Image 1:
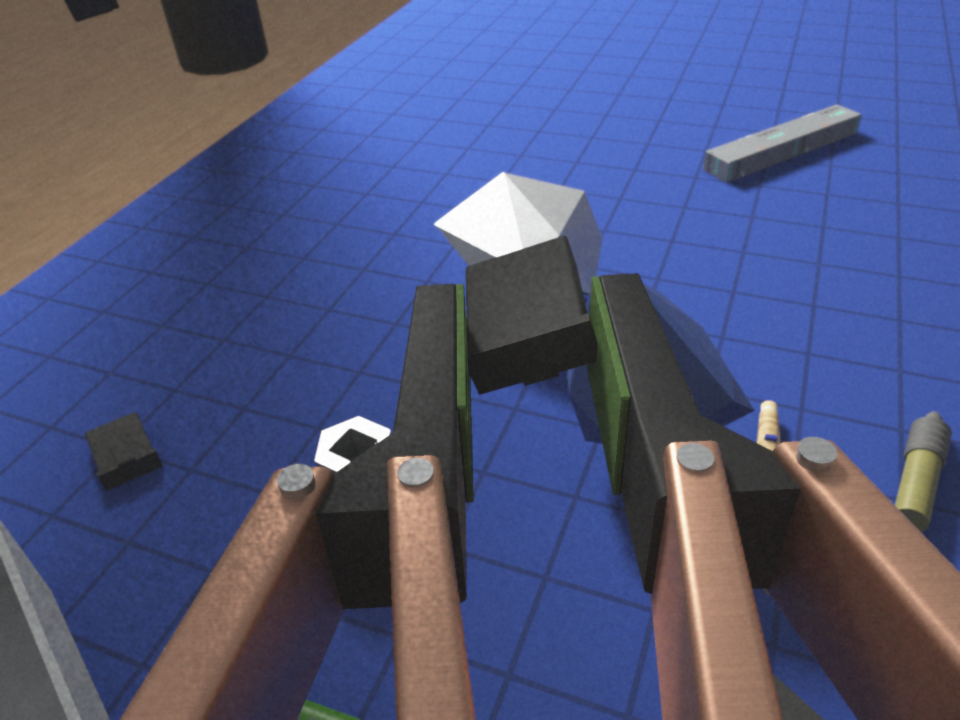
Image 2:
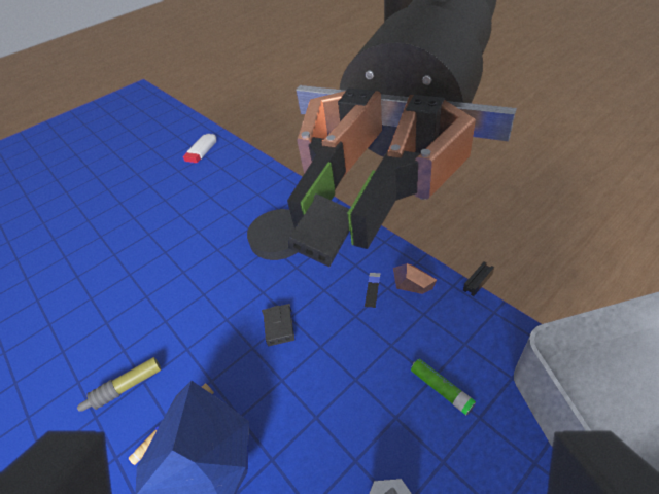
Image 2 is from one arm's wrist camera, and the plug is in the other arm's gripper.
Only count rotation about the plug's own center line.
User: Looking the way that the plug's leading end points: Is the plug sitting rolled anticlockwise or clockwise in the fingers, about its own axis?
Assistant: anticlockwise

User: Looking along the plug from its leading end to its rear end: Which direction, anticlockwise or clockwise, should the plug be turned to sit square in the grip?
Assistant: anticlockwise

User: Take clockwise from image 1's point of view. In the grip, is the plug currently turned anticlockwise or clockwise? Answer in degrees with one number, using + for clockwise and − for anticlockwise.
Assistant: -17

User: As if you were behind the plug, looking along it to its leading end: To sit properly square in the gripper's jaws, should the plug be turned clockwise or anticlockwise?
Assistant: clockwise
